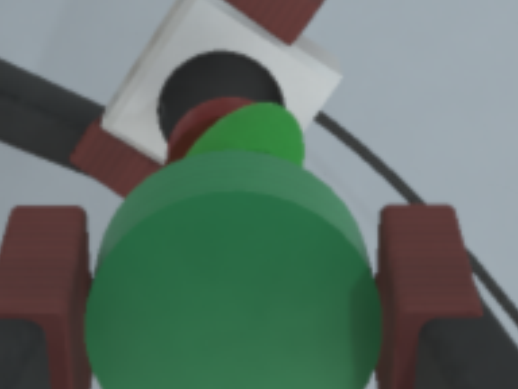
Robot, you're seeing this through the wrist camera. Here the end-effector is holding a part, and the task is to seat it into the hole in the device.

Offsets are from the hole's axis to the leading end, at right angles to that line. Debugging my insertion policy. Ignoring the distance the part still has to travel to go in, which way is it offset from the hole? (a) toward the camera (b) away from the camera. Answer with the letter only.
a
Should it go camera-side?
No.
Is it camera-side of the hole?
Yes.
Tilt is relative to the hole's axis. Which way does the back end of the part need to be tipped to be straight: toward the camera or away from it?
The back end needs to be tipped away from the camera.
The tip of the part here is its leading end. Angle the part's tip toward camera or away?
toward
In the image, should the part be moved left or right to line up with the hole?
Left
